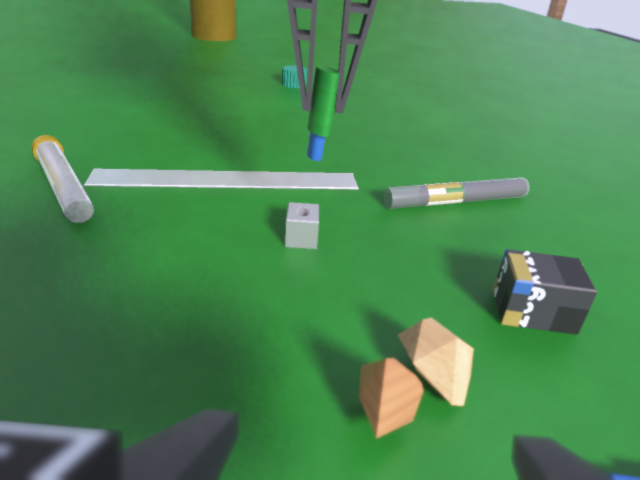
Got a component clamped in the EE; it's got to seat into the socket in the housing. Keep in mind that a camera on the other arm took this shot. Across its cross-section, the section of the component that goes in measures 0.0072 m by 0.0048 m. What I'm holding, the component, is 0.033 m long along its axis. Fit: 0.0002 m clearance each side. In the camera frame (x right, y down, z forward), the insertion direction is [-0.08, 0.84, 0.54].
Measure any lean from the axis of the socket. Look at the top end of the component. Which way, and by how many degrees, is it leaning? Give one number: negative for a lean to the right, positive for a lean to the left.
-5°
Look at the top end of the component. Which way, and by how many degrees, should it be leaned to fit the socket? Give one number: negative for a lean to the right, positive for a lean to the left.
+5°
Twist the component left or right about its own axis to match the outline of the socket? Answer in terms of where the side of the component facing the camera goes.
Left
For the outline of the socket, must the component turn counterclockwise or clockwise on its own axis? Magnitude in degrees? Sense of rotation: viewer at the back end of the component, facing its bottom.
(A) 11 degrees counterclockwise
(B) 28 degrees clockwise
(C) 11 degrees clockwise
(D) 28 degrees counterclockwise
B
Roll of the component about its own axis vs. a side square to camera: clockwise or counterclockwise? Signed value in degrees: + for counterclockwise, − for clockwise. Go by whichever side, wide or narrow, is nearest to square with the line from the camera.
31
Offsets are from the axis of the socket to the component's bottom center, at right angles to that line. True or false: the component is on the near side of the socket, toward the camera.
True
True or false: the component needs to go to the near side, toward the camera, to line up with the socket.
False
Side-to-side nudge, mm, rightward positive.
-3.0 mm
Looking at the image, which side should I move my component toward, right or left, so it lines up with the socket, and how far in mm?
Left, 3.0 mm
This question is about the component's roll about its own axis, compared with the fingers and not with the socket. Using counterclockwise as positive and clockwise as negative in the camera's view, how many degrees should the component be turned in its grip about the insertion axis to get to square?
-28°
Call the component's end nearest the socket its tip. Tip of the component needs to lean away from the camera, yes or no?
Yes
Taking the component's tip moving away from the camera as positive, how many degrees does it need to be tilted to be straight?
4°
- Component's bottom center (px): (314, 157)
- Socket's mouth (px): (303, 211)
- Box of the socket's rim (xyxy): [297, 207, 309, 216]
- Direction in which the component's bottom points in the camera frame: [-0.16, 0.87, 0.47]
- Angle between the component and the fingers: 6 degrees
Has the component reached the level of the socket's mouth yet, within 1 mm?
No
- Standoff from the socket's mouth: 27.5 mm
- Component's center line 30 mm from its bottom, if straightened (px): (319, 79)
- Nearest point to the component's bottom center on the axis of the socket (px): (306, 151)
